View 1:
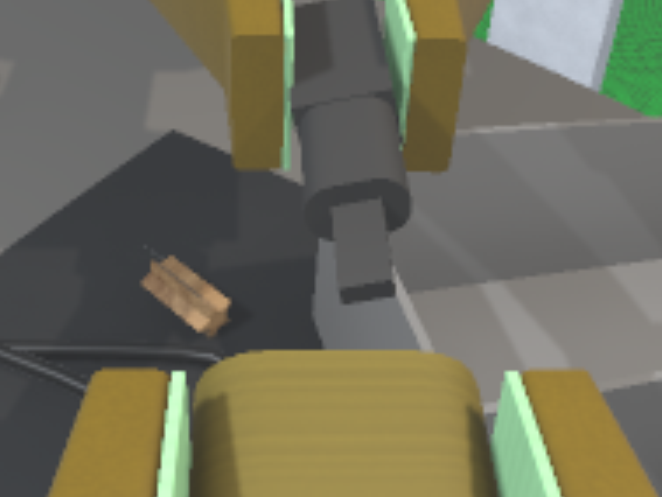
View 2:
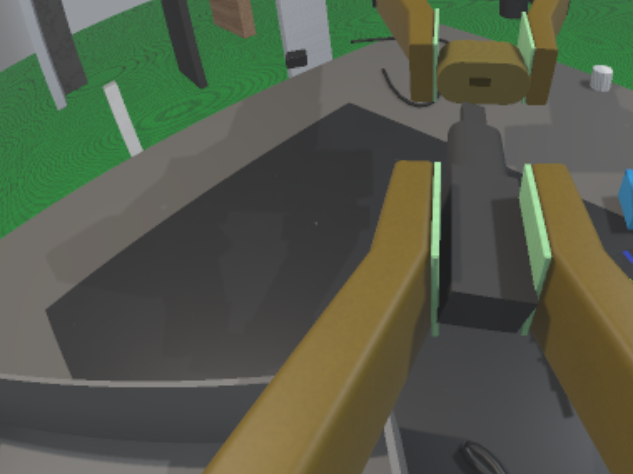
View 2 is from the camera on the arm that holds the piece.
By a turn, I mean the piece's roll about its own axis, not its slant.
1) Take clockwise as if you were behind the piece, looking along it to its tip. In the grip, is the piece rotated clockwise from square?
Yes
